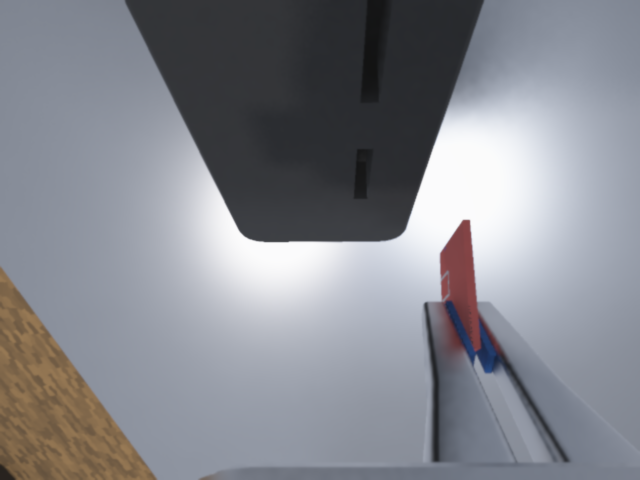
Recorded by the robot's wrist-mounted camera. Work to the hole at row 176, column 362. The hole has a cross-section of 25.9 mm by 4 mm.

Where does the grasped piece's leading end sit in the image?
(453, 237)
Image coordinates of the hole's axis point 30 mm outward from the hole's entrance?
(366, 283)
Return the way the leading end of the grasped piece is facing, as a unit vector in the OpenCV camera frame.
[0.06, -0.92, 0.38]
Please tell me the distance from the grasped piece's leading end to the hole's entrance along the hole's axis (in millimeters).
14.0
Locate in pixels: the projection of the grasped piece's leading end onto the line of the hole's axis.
(364, 223)
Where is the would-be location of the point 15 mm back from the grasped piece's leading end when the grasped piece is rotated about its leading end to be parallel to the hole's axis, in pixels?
(459, 290)
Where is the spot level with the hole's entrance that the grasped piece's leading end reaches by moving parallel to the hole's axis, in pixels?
(448, 192)
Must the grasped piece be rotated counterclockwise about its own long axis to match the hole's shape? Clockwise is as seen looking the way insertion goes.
yes
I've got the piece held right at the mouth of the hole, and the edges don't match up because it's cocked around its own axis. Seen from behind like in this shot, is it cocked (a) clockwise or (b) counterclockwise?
a
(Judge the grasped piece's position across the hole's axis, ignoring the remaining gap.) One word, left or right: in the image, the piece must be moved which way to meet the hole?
left
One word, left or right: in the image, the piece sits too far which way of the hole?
right
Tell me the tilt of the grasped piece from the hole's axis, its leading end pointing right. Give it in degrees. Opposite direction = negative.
+2.9
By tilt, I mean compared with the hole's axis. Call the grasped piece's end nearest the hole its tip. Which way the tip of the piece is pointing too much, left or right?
It points too much to the right.
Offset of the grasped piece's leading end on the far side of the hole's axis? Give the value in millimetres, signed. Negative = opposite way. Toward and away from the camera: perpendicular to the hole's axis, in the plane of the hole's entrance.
+13.7
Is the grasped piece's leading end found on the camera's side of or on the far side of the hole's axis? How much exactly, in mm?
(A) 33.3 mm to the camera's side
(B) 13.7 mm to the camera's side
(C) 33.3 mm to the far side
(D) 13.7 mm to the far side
D
